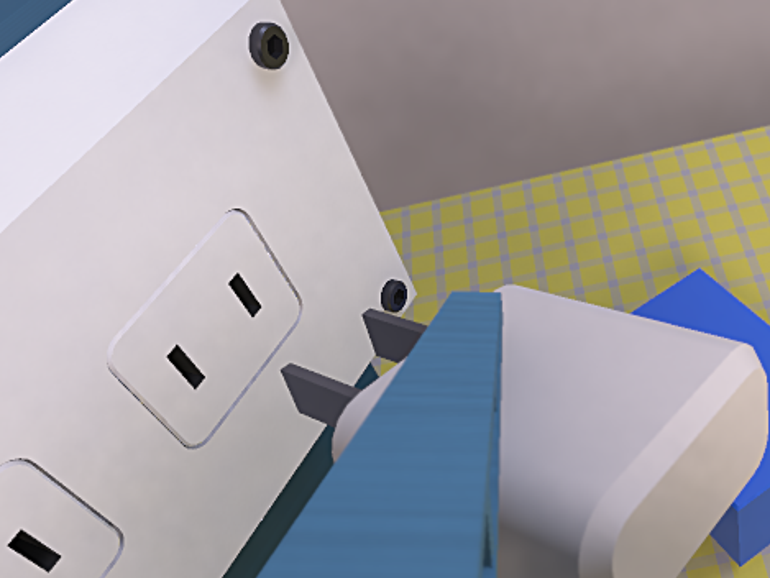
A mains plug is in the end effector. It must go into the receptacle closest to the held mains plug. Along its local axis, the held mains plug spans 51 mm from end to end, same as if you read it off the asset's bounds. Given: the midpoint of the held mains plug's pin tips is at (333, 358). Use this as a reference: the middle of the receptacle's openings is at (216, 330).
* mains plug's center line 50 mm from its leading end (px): (688, 486)
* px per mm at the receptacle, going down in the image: 7.6
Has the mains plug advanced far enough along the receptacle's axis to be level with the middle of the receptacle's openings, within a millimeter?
no
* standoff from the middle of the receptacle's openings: 20 mm
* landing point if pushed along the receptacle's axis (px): (209, 323)
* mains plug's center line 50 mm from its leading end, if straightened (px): (726, 468)
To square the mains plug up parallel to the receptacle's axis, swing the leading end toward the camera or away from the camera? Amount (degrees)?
toward, 11 degrees
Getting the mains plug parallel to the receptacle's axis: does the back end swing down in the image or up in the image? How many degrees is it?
up, 3 degrees
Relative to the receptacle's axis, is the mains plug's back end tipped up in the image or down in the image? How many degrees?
down, 3 degrees
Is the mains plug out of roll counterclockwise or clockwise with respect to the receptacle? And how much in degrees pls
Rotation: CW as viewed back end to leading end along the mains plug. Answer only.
clockwise, 15 degrees
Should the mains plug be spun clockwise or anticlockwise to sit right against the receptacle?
anticlockwise
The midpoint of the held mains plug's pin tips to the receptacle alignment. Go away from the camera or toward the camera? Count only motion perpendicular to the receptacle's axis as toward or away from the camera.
away
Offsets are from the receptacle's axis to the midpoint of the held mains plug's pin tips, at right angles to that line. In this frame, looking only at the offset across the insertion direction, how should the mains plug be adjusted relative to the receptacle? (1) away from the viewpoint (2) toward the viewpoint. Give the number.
1
